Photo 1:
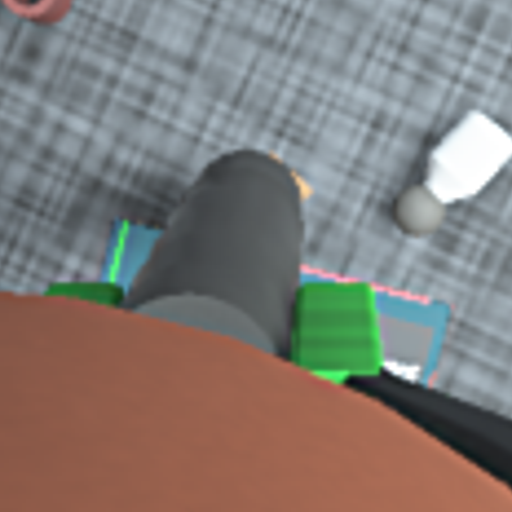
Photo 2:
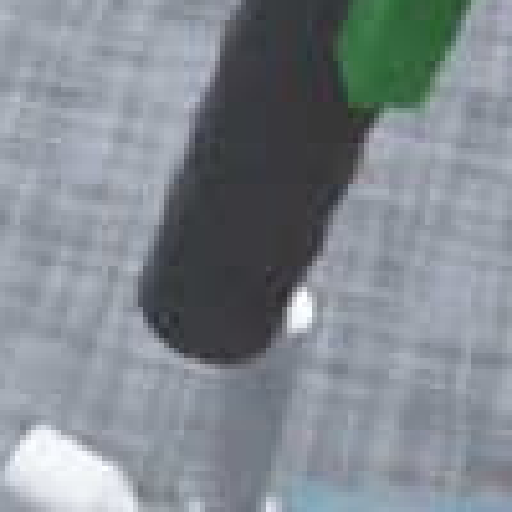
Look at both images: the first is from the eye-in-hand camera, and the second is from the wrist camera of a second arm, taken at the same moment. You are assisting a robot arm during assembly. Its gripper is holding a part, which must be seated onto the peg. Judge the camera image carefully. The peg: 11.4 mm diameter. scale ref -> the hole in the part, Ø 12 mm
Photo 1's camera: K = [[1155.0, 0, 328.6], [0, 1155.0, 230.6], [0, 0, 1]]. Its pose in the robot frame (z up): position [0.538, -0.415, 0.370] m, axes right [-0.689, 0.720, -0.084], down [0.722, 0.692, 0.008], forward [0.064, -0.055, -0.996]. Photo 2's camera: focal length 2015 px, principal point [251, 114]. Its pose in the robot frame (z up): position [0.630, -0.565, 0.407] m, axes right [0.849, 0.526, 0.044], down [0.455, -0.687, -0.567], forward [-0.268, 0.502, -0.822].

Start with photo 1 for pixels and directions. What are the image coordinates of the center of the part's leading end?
[246, 205]

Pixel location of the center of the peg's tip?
[242, 252]

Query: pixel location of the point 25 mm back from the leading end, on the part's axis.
[236, 237]

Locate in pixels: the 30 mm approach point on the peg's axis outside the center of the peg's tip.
[231, 274]

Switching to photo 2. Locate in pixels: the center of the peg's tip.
[272, 308]

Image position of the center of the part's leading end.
[210, 303]

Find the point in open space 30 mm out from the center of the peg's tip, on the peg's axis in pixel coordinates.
[299, 178]

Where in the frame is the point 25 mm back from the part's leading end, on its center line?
[254, 196]

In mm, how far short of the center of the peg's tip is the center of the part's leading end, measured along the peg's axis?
2 mm

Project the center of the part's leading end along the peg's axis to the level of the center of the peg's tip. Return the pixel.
[209, 310]

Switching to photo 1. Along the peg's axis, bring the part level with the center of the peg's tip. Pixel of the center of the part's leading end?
[247, 205]

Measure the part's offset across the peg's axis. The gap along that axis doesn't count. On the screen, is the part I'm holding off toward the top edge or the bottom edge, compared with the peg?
top

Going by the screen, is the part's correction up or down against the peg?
The correction is down on the screen.

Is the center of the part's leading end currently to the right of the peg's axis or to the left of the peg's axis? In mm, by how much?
1 mm right

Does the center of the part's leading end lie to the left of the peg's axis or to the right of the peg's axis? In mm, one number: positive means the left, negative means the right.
-1

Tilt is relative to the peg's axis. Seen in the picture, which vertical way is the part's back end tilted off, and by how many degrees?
Down, 8°
